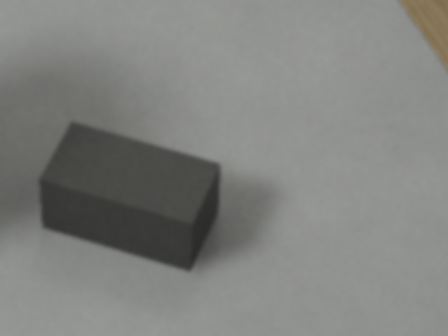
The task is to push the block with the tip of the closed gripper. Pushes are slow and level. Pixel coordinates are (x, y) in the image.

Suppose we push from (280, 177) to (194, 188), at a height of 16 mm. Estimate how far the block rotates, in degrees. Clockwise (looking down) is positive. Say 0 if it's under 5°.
0
